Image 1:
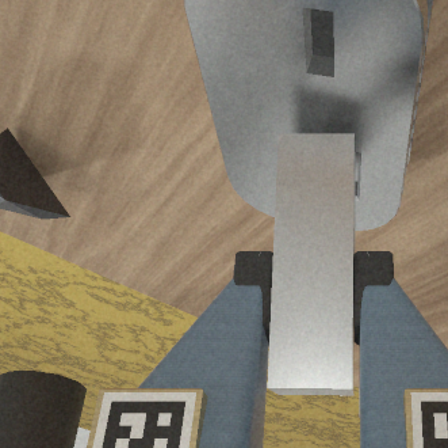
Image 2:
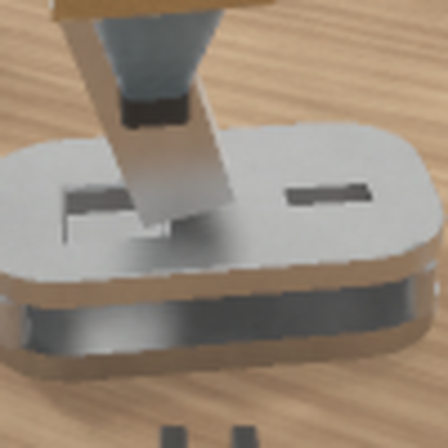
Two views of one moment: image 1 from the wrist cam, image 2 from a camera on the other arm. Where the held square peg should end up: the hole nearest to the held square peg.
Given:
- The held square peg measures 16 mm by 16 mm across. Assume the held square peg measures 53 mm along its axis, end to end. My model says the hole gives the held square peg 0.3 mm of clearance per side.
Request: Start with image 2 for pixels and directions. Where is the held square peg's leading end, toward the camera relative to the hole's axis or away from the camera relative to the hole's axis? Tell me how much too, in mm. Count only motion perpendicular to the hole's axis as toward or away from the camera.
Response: 0.4 mm away
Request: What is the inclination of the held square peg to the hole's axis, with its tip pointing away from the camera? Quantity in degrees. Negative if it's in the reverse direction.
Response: 11
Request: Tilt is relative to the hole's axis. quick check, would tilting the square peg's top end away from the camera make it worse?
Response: no
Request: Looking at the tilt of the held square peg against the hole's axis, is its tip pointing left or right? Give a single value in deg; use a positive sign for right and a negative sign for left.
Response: 14
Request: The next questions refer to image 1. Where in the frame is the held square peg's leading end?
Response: (319, 151)
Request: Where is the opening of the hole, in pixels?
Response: (324, 172)
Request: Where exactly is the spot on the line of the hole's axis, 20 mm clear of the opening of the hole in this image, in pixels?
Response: (305, 239)
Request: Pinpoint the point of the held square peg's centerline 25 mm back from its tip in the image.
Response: (316, 259)
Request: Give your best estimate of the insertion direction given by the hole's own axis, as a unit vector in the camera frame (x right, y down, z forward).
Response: [0.18, -0.86, 0.48]
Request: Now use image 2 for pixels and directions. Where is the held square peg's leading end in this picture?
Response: (183, 184)
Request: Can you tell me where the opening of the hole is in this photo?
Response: (114, 210)
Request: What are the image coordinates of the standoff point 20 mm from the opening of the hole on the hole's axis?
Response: (107, 106)
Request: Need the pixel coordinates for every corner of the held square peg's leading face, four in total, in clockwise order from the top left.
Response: (134, 166), (222, 140), (236, 202), (143, 228)
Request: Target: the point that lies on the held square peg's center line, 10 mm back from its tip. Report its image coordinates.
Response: (167, 141)
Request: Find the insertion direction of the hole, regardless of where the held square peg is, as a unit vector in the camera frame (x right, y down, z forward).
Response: [0.02, 0.83, 0.56]
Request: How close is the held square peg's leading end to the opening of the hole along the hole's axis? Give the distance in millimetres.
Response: 4.3 mm
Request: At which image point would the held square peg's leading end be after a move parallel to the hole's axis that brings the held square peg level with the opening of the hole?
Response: (184, 205)
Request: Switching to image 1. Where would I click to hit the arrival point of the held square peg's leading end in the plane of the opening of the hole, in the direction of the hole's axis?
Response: (323, 137)
